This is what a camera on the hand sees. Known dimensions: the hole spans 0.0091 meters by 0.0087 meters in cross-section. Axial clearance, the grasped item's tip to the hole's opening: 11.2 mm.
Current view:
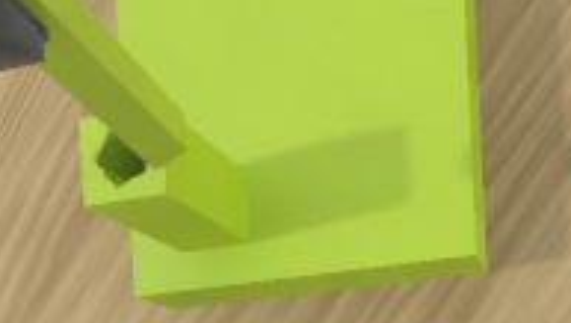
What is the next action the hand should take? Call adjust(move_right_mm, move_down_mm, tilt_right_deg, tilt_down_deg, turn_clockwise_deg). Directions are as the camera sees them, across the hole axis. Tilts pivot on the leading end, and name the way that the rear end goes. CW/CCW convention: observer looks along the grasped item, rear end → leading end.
adjust(-11.5, -1.6, 0, 6, 4)
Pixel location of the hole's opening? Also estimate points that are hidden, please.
[121, 155]
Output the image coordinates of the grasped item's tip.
[162, 139]
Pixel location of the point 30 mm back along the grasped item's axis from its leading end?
[62, 40]
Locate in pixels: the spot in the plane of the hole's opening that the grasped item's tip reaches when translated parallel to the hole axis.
[190, 159]
